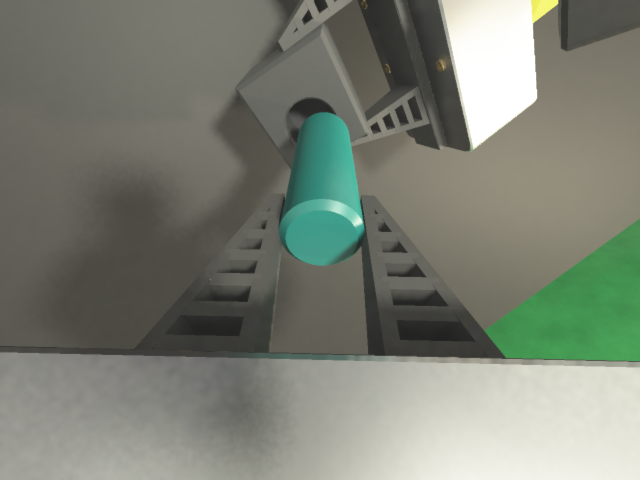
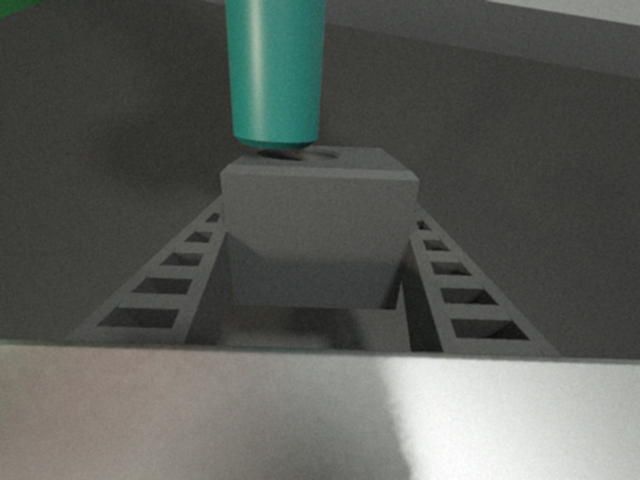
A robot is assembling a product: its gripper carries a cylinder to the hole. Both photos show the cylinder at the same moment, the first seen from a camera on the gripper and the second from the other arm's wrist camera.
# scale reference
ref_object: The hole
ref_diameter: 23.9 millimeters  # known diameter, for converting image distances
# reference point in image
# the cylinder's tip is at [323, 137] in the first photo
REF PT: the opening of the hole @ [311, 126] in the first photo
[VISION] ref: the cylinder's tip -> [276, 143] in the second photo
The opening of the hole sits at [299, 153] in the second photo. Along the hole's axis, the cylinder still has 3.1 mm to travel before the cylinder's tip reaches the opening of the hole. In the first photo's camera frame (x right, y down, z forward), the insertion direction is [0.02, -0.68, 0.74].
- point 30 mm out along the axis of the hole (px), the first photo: [307, 155]
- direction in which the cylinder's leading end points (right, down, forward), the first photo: [0.02, -0.65, 0.76]
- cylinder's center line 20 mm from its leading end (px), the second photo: [276, 62]
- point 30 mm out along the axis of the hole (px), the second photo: [300, 33]
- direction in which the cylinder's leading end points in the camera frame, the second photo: [-0.07, 0.90, 0.44]
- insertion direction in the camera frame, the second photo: [-0.03, 0.90, 0.42]
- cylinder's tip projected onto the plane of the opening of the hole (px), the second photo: [276, 154]
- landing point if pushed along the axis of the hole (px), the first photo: [323, 134]
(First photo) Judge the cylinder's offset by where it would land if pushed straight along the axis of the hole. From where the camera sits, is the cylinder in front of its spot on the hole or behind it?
behind
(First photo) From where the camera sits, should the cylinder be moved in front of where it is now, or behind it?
in front
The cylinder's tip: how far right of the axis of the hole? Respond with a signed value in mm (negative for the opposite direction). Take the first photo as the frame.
6.3
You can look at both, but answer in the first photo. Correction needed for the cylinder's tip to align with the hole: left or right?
left
